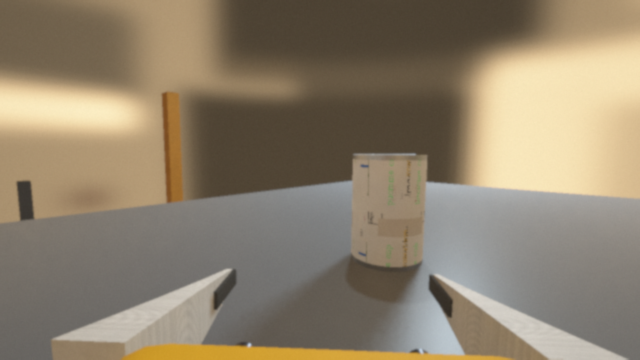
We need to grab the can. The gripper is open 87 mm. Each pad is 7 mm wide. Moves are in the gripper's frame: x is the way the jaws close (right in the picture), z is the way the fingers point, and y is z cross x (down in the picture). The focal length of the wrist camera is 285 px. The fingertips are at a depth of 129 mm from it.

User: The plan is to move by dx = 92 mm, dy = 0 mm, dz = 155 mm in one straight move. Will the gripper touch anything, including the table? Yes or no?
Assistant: Yes

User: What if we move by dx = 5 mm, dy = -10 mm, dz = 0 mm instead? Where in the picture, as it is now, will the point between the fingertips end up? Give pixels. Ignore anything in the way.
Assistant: [342, 258]

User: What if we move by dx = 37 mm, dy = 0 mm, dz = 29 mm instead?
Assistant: [399, 257]

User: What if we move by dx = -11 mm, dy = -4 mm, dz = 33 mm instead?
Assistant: [312, 245]

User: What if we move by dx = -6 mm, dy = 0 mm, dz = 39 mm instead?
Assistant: [320, 249]

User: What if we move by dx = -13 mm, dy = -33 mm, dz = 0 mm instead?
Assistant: [303, 206]

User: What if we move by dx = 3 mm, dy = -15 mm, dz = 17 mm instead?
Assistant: [338, 236]

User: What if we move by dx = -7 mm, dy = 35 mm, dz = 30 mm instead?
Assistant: [317, 314]

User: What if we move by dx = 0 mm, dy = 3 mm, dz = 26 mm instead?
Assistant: [331, 264]
